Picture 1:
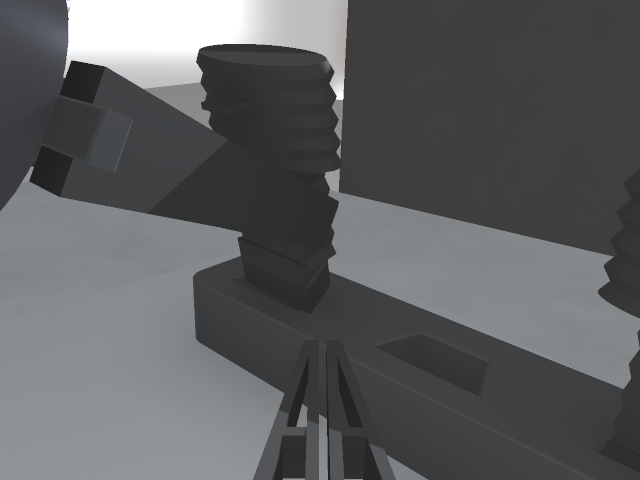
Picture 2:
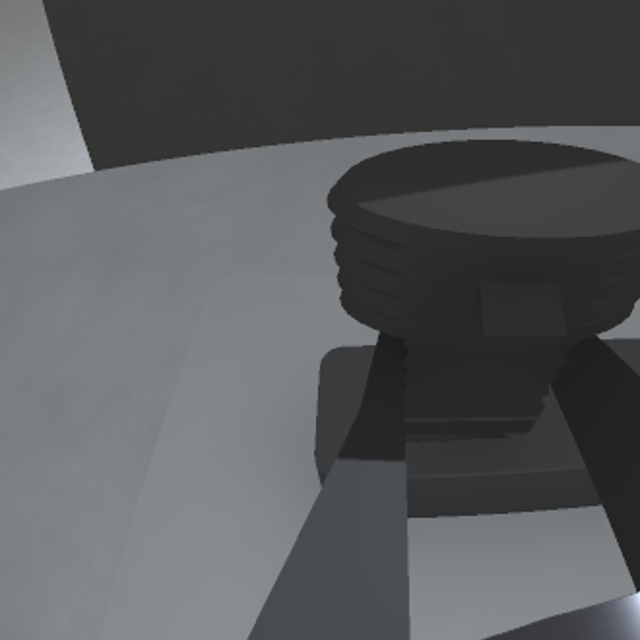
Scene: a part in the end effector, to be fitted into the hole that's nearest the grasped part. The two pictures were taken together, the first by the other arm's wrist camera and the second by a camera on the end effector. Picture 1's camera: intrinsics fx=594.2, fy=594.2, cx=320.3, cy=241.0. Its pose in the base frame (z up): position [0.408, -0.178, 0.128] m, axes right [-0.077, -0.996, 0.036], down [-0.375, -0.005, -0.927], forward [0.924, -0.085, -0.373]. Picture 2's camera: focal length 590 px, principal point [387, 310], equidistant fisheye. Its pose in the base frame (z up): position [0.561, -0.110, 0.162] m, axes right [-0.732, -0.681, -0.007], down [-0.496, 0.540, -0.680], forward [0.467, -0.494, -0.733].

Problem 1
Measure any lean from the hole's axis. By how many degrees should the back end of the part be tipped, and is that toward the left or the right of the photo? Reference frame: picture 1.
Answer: 8°, toward the right.
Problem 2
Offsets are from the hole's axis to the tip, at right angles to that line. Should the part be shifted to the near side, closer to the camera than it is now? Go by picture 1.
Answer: No
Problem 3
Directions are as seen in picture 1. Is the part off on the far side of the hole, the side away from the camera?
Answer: No
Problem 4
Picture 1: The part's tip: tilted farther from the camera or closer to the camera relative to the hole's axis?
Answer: Farther
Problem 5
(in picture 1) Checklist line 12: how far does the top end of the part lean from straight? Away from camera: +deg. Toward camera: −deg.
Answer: -8°
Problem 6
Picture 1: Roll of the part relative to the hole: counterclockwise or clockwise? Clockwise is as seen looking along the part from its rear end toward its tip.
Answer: Clockwise
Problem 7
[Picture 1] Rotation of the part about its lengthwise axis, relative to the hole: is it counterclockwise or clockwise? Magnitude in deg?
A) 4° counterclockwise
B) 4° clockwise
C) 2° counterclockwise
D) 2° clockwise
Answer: D
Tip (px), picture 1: [293, 287]
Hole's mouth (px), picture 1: [280, 285]
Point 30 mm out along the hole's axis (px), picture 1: [281, 211]
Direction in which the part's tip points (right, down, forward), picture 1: [0.10, 0.86, 0.51]
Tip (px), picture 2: [462, 407]
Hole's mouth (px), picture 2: [435, 409]
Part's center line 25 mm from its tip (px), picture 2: [474, 366]
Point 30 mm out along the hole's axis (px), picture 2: [442, 339]
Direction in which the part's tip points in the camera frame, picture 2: [0.01, 0.52, 0.85]
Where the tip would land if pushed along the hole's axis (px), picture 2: [461, 410]
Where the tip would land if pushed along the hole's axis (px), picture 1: [293, 292]
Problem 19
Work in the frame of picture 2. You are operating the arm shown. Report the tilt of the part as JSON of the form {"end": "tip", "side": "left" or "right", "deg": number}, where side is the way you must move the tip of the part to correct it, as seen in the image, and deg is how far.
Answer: {"end": "tip", "side": "right", "deg": 2}
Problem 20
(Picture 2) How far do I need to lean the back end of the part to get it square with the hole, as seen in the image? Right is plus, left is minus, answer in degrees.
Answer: -2°
